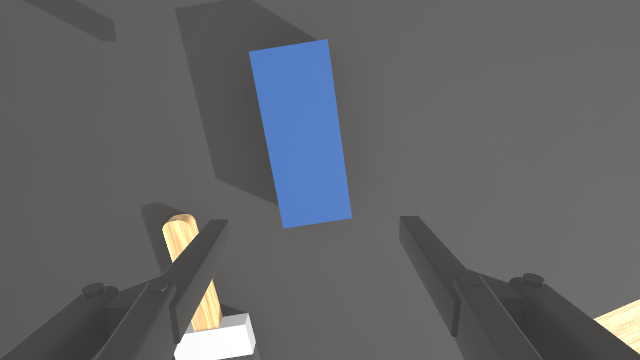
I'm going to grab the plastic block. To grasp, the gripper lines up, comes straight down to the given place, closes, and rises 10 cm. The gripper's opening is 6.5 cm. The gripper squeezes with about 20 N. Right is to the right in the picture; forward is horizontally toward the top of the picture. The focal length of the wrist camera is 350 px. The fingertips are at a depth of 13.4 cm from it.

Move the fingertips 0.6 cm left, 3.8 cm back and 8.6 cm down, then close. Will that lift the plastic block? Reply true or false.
false

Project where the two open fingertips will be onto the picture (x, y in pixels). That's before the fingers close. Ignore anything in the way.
(254, 230) and (354, 228)
